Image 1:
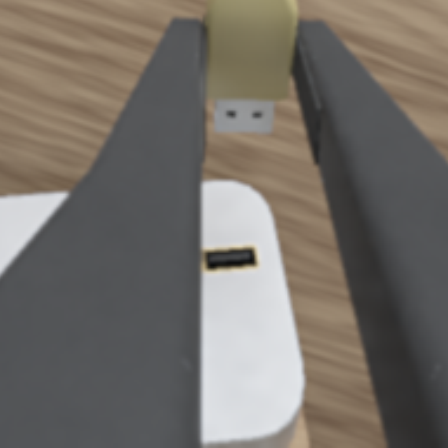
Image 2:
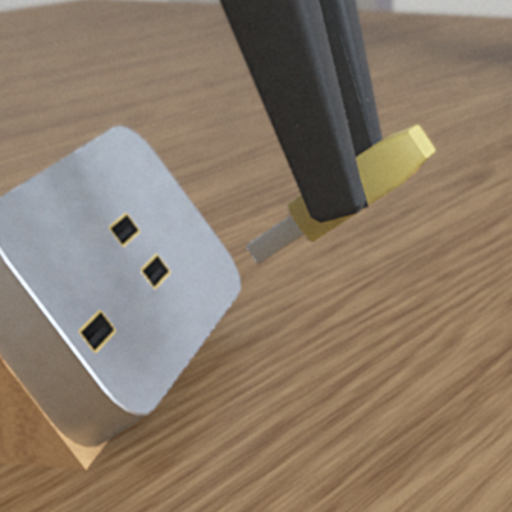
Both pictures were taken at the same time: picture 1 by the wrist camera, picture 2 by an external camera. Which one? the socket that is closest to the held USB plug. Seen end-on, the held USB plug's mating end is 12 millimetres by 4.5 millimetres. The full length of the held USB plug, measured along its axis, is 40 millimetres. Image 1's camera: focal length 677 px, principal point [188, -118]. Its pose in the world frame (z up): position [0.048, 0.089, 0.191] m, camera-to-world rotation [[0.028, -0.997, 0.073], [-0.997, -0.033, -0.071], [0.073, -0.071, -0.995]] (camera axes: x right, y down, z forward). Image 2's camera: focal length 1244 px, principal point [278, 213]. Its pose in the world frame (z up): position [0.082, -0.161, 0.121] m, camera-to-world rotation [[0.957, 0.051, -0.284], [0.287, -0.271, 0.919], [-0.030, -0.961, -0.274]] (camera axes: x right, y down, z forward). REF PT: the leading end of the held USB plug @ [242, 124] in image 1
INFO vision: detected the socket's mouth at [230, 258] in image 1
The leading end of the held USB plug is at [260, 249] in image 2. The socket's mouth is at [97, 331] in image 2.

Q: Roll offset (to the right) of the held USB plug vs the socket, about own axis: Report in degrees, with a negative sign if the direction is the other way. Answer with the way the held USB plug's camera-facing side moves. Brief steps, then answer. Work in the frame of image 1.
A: Across its leading end, its midline runs from [214, 123] to [271, 124]
Matched to the socket, that would run from [214, 126] to [270, 122]
So it's rolled about 6° to the left
=> -6

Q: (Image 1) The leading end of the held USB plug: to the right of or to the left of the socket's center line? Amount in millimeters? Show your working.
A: Leading end at [242, 124], socket at [230, 258]
Gap along the axis ≈ 41.6 mm
Pushed straight in, it lands at [234, 239]
Its miss has a component of 2.9 px to the right
Scale that way ≈ 4.2 px/mm
Offset = 2.9 / 4.2 = 0.7 mm
=> 0.7 mm right

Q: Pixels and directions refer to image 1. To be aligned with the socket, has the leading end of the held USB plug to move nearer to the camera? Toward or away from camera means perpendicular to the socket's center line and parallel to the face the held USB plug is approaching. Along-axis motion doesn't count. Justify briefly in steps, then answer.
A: Image 1: leading end at [242, 124], socket at [230, 258]
Image 2: leading end at [260, 249], socket at [97, 331]
Let g be the gap along the axis, d the offset away from image 1's camera, and s the offset to the right in image 1
s ≈ 0.7 mm
In image 1 it looks 25.0 mm out along the axis: 0.5 g + 0.87 d = 25.0
In image 2 it looks 35.7 mm out along the axis: 0.87 g - 0.05 d - 0.49 s = 35.7
Solving: g = 41.7 mm, d = 4.8 mm
=> Yes
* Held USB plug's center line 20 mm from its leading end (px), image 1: [247, 55]
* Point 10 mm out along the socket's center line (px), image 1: [232, 233]
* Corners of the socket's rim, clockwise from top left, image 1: [203, 250], [255, 246], [258, 267], [205, 271]
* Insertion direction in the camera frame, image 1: [0.00, 0.86, 0.52]
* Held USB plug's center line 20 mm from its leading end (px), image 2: [339, 196]
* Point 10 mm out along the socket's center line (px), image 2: [132, 307]
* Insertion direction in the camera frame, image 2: [-0.78, 0.53, 0.33]
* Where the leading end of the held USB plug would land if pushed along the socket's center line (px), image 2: [107, 351]
